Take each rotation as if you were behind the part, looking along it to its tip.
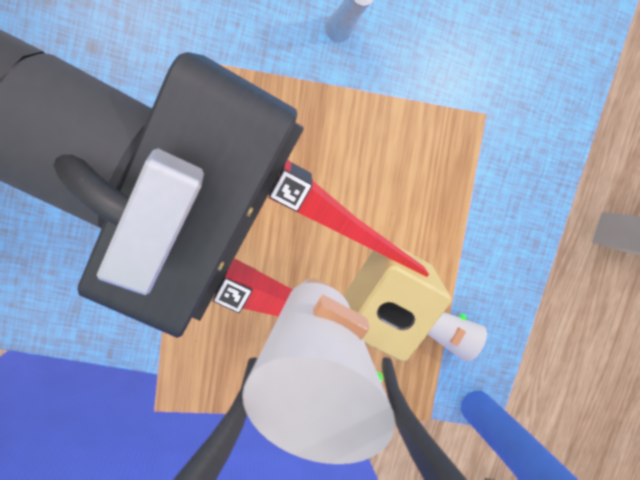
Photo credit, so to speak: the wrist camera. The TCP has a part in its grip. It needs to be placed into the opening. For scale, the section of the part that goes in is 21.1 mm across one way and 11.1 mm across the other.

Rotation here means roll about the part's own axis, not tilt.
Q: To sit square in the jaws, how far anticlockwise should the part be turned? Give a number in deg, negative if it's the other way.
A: 30.8
